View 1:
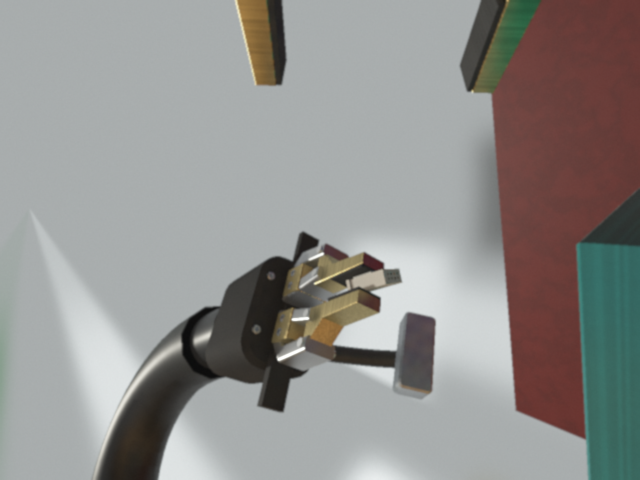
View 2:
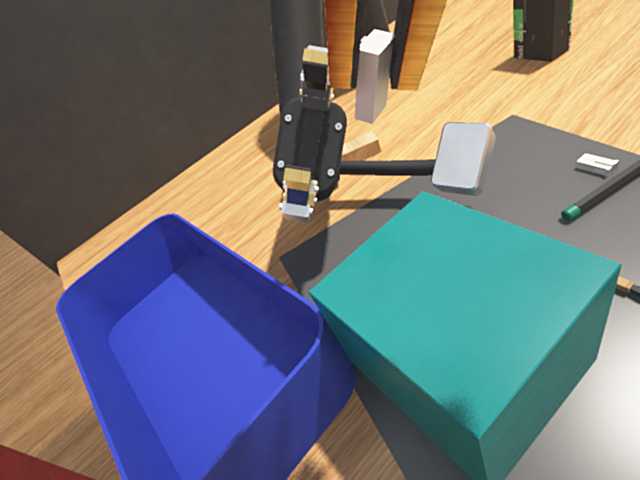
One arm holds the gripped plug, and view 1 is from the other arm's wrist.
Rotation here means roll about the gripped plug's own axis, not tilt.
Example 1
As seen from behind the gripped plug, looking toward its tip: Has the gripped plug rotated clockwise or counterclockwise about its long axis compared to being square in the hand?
Clockwise
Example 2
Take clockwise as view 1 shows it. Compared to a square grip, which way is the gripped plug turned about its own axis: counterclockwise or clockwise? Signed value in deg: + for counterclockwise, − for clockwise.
26
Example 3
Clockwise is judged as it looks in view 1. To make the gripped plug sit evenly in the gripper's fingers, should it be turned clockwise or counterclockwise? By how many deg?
Clockwise, 26°
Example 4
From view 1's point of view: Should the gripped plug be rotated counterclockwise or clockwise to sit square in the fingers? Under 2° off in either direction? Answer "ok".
Clockwise
